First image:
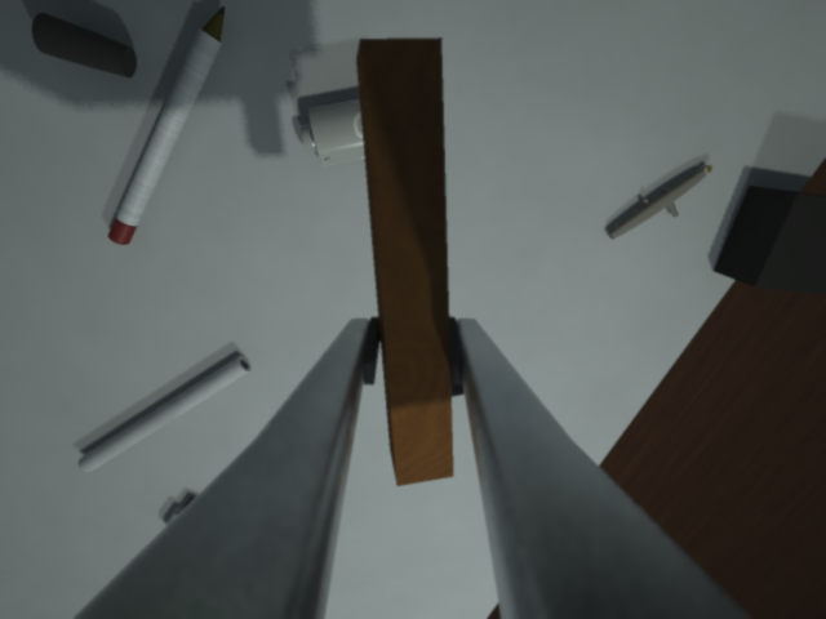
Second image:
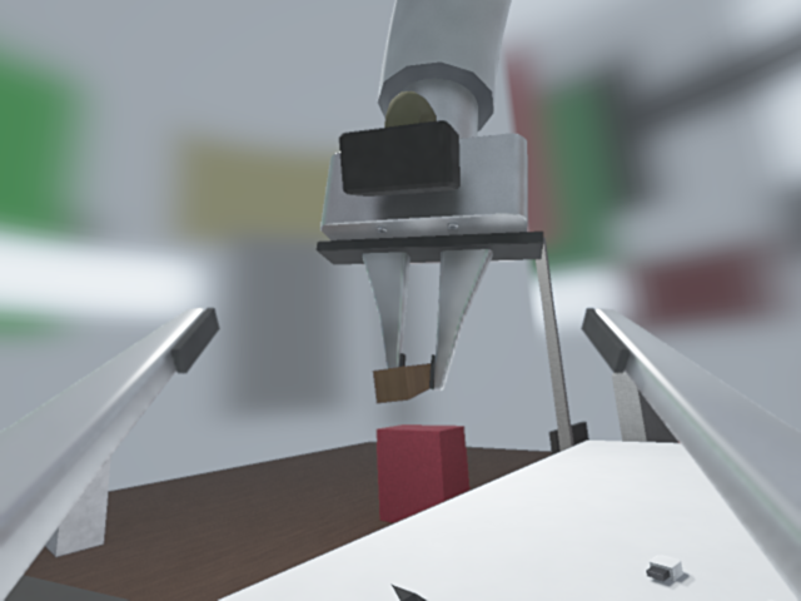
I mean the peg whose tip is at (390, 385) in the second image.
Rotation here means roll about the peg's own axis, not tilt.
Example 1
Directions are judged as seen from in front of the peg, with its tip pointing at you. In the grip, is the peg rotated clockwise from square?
No
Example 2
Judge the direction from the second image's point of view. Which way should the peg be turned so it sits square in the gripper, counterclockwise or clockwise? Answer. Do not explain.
Clockwise
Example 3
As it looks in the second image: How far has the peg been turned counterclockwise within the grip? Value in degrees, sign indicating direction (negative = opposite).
10
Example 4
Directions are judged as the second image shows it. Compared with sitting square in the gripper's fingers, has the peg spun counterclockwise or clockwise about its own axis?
Counterclockwise
